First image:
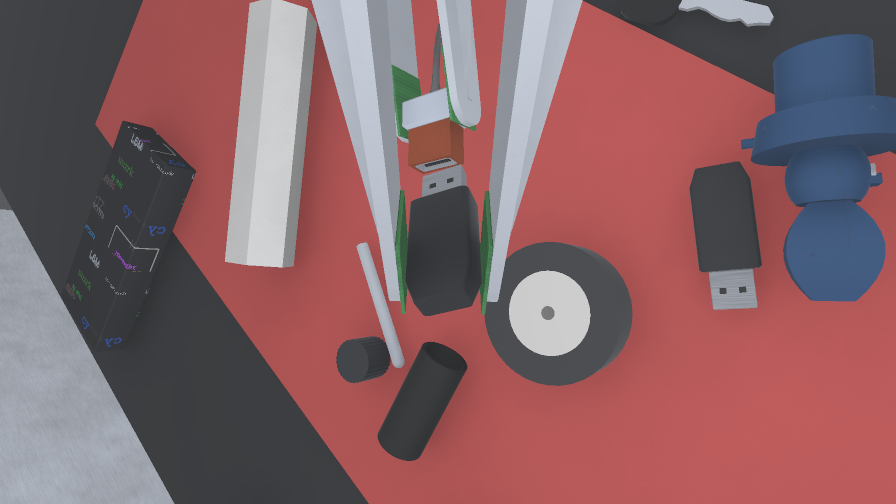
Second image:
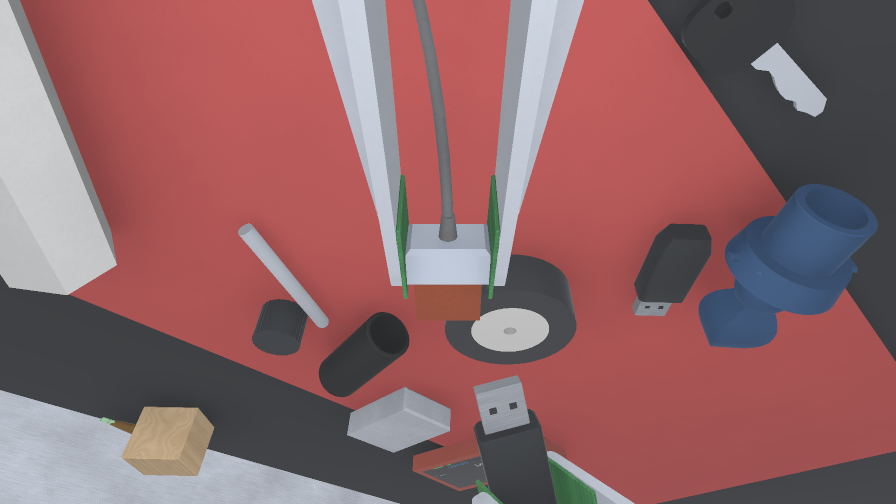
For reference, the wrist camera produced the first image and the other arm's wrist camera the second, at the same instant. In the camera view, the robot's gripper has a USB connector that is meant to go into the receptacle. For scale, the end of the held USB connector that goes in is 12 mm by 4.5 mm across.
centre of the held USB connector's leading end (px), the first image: (444, 175)
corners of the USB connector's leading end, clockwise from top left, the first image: (422, 175), (461, 163), (466, 175), (428, 186)
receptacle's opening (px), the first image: (436, 164)
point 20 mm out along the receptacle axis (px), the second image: (447, 356)
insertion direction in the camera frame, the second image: [0.00, -0.77, -0.63]
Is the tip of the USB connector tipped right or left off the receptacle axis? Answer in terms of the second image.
left
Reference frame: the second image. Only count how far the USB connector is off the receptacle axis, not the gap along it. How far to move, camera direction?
14.7 mm away from the camera.
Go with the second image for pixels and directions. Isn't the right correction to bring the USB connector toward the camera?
No
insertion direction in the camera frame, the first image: [-0.01, -0.97, 0.23]
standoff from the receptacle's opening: 11.8 mm
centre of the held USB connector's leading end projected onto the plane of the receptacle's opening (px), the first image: (444, 137)
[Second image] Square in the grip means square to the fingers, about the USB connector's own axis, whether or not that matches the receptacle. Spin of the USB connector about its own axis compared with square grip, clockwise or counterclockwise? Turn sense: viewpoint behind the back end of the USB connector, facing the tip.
counterclockwise
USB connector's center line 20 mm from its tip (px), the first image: (444, 225)
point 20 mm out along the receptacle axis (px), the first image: (436, 222)
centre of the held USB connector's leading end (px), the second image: (497, 384)
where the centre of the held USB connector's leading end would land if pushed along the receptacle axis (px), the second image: (500, 354)
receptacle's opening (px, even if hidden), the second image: (447, 308)
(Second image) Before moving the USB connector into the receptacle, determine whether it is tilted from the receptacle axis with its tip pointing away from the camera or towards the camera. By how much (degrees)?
24° away
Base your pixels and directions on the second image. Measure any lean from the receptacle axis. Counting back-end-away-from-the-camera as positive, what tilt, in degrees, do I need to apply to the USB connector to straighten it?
24 degrees
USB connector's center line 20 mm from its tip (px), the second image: (512, 450)
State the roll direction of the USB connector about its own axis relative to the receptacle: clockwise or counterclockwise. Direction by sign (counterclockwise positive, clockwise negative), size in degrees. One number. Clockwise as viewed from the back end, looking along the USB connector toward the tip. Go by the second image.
-9
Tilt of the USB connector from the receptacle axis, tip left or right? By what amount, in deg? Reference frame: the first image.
1° right
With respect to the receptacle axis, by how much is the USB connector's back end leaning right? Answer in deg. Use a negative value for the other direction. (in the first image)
-1
